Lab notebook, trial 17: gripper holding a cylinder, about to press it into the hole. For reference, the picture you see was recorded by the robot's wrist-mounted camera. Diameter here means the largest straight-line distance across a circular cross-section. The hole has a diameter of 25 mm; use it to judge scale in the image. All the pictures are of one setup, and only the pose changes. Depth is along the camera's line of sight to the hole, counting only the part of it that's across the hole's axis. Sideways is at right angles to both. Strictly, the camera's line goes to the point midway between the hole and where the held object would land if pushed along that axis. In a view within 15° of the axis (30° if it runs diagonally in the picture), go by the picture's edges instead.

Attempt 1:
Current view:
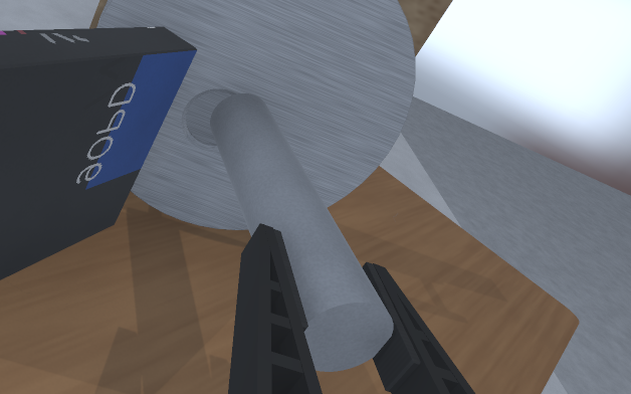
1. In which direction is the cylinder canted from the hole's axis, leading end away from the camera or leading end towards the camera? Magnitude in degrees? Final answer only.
5 degrees towards

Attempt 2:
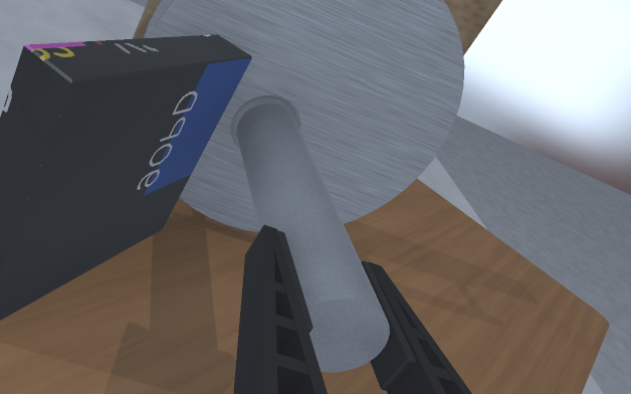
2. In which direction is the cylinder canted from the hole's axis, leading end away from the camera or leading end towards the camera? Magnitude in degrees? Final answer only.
0 degrees

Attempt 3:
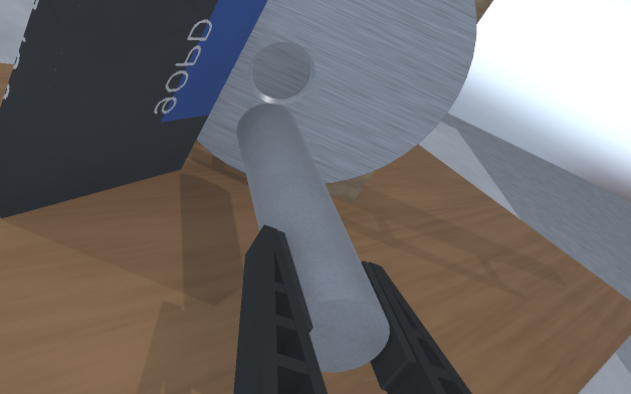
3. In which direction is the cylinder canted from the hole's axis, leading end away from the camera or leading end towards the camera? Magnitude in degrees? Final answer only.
4 degrees towards
